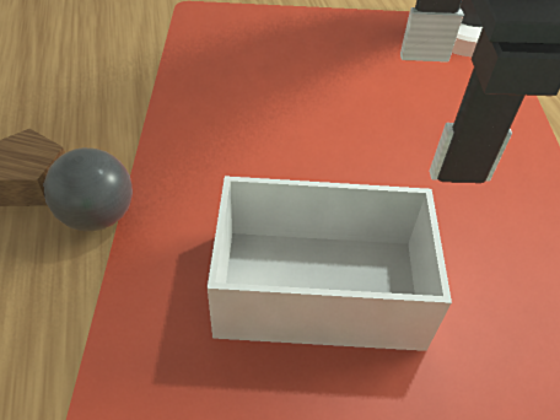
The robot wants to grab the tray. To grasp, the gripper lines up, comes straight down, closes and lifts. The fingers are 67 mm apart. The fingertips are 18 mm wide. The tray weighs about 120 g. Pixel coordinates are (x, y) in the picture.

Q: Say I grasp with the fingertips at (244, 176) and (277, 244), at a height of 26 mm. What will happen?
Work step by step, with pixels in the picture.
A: Way in: clear.
The fingers overlap it by 30 mm from their tips.
Width at the pads: 13 mm
Once gripped, the pads press on it head-on.
Weight: about 120 g
Center of mass: (323, 268), 60 mm horizontally from the middle of where it's gripped
The pads can hold that.
Answer: It's held firmly, and lifts cleanly.
